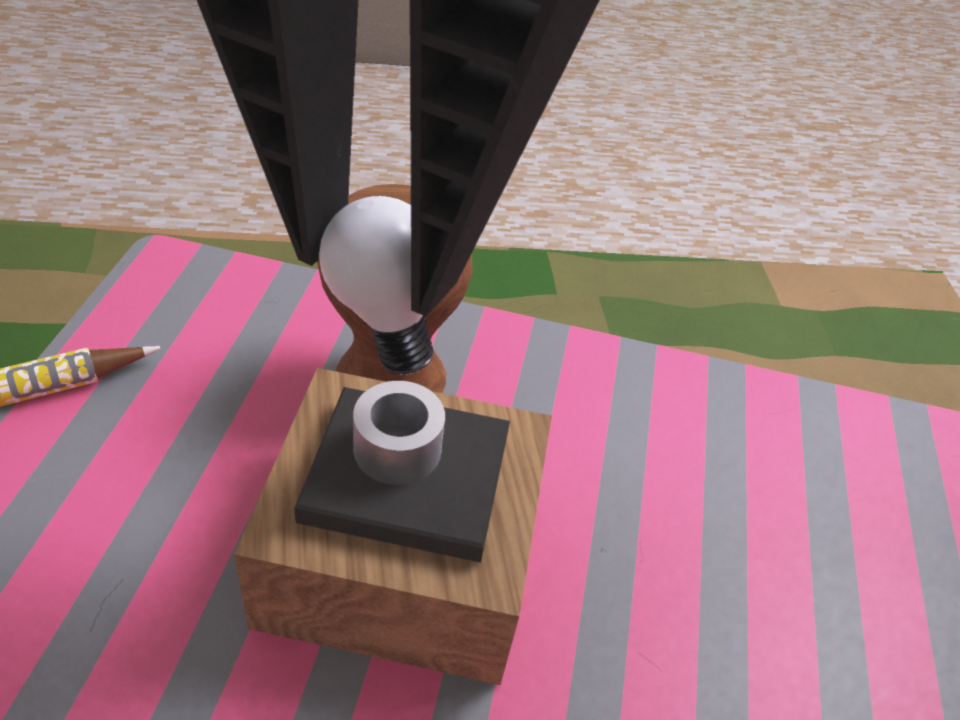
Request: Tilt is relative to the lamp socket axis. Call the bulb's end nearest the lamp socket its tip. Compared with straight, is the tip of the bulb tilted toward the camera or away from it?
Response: The tip is tilted 7° toward the camera.
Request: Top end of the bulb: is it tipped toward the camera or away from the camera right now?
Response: away
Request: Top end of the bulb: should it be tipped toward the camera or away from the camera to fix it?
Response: toward
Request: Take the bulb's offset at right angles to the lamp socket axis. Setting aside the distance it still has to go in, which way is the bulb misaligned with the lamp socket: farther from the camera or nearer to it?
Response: Farther
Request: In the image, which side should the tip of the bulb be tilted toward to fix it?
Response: Left
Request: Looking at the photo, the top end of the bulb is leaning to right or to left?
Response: left
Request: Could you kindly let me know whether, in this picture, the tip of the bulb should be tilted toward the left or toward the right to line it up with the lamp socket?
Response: The tip should be tilted toward the left.
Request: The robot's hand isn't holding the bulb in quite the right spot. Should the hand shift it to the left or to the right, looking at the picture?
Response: It should shift it to the left.
